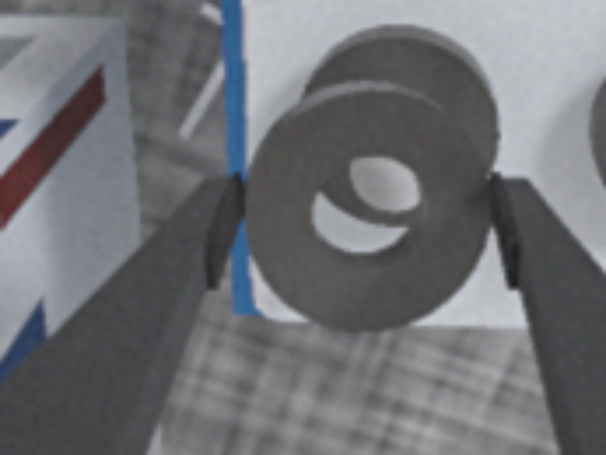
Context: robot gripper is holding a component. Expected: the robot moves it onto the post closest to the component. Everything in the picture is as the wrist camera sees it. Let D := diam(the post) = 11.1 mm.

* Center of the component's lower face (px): (363, 198)
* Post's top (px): (392, 172)
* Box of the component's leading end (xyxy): [243, 81, 479, 313]
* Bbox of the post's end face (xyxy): [350, 133, 434, 211]
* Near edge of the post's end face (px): (398, 133)
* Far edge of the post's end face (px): (387, 210)
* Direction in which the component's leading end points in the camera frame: [-0.16, -0.14, 0.98]
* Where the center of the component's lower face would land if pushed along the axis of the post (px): (369, 162)
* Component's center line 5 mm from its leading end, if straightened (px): (360, 217)

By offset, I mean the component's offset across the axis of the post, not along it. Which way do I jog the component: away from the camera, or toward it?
away

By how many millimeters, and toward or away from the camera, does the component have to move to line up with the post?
1.0 mm away from the camera.

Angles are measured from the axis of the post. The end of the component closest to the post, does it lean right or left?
It leans left.

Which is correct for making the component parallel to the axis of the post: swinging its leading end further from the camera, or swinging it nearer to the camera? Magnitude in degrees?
Nearer, 11°

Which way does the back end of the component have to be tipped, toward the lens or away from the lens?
Away from the lens
